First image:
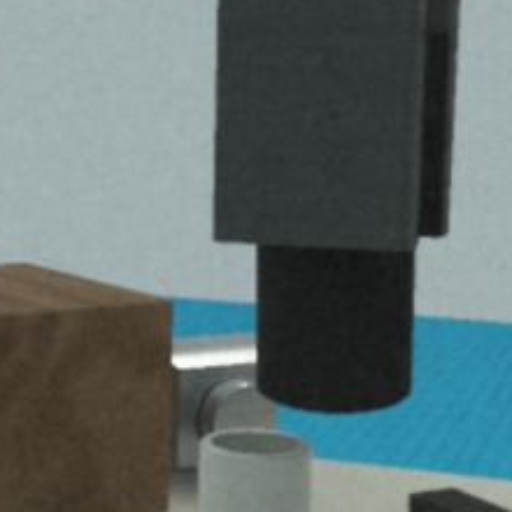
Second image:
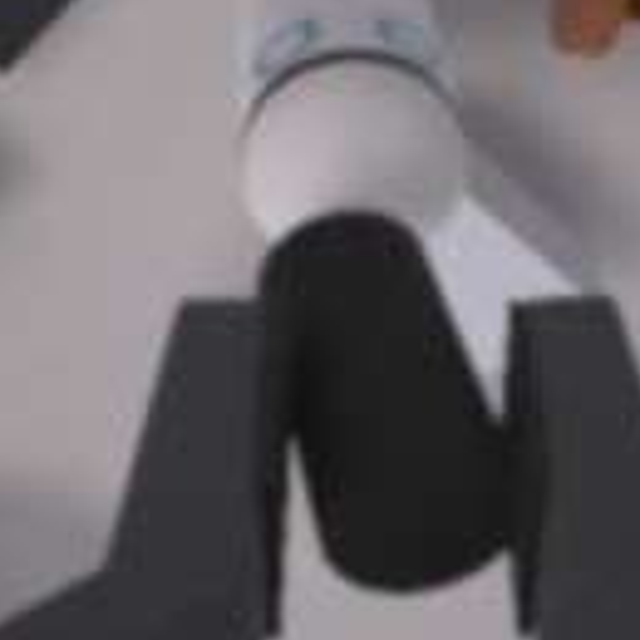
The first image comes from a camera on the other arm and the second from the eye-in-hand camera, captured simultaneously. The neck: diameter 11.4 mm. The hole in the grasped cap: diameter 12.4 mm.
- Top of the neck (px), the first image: [256, 442]
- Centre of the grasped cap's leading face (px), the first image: [333, 387]
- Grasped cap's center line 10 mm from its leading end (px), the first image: [334, 293]
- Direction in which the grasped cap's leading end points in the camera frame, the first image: [0.03, 0.97, 0.26]
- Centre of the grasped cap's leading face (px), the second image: [342, 279]
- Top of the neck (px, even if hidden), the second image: [371, 302]
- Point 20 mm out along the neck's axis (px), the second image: [389, 440]
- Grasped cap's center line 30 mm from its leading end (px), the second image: [418, 506]
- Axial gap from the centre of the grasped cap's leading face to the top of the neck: 6 mm
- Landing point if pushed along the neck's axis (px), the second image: [339, 243]
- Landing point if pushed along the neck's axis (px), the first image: [331, 442]
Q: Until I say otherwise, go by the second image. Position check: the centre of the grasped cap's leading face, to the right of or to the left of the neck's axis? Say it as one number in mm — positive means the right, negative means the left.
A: -2
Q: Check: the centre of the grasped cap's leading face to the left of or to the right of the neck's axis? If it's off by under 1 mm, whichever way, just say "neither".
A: Left
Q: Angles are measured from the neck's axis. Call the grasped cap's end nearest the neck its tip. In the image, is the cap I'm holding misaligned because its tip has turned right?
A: No
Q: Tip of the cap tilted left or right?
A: Left
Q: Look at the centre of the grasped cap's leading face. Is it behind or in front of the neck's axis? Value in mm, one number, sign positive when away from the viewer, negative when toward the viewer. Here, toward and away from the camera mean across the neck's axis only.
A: -7
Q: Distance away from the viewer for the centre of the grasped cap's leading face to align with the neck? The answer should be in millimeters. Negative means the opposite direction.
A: 7
